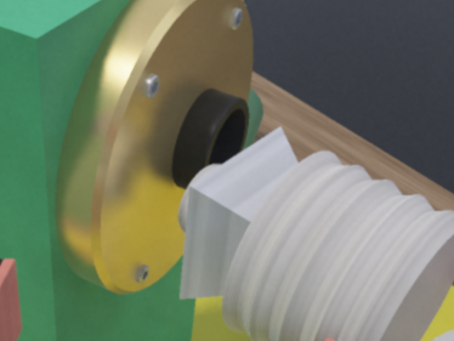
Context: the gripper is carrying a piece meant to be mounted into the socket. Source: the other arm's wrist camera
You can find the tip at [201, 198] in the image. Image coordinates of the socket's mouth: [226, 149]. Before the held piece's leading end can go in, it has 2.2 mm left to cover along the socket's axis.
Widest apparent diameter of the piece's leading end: 73 px
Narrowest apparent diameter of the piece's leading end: 34 px
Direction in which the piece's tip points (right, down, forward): [-0.76, -0.48, 0.43]
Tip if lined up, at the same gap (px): [233, 152]
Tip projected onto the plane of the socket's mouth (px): [195, 195]

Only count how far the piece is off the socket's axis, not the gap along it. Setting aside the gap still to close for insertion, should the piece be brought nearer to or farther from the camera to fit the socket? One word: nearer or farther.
farther

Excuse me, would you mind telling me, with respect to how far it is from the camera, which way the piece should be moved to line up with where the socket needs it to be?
Farther from the camera
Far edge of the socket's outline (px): [238, 155]

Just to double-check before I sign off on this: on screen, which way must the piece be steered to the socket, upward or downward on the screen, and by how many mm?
Upward, 15 mm

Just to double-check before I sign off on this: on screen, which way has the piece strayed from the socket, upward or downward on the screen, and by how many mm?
Downward, 15 mm

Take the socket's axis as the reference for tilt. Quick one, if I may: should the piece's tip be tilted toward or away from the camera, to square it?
Toward
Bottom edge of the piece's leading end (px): [185, 230]
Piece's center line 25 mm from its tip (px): [274, 238]

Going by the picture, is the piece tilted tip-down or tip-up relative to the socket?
tip-up
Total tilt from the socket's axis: 11°
